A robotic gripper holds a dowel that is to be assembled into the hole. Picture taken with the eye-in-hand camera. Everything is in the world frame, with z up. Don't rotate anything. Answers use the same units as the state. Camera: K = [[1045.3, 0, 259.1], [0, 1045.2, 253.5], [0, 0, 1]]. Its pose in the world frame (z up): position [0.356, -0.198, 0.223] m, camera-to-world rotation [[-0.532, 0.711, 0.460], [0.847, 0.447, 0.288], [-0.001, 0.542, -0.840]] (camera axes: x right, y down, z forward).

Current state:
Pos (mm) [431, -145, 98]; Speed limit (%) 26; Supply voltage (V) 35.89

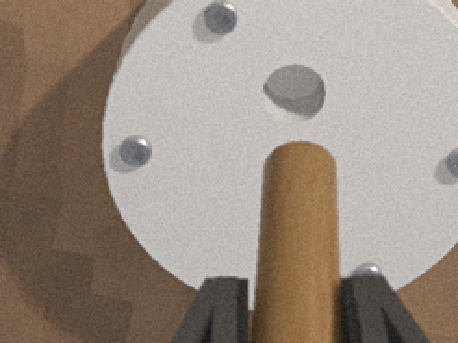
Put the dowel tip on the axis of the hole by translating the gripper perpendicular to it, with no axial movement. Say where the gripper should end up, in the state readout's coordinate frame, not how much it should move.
[434, -143, 98]
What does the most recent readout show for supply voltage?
35.89 V
